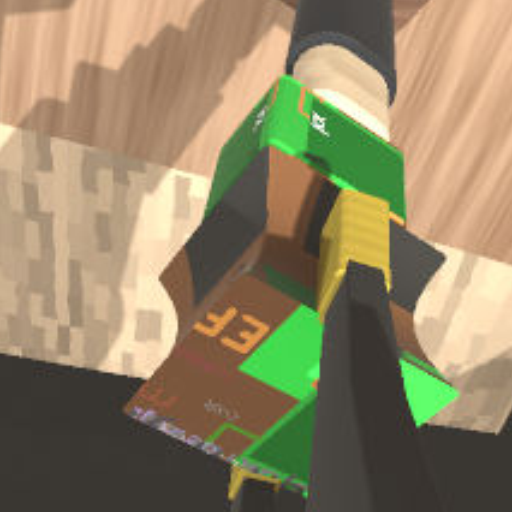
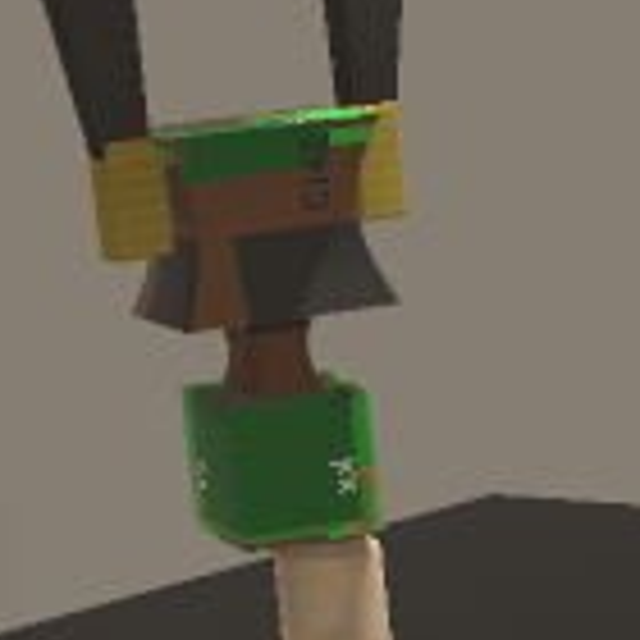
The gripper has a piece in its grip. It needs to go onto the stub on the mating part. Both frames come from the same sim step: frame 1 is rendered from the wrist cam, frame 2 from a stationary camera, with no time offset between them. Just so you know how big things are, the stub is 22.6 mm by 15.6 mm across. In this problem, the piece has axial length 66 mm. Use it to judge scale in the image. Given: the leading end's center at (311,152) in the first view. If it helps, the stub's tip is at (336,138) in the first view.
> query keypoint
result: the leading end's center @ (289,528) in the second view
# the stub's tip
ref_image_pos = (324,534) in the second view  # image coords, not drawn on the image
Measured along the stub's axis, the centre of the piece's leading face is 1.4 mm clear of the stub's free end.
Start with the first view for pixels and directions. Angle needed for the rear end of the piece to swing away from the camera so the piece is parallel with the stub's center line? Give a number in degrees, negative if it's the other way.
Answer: 0
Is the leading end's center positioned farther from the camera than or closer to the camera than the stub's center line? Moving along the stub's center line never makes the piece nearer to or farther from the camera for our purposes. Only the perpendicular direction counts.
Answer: farther
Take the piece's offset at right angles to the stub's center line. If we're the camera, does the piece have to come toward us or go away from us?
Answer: toward us
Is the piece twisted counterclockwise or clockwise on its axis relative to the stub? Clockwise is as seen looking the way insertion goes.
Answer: counterclockwise
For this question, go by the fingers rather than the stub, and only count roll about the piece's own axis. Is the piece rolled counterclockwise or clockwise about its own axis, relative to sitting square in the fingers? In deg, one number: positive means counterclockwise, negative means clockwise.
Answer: -17
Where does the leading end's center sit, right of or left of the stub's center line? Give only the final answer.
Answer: left
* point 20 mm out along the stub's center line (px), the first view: (332,196)
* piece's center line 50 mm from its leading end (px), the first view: (292,327)
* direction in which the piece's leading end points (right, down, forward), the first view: [0.02, -0.69, 0.72]
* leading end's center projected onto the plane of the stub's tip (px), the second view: (290,537)
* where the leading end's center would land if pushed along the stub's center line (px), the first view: (311,148)
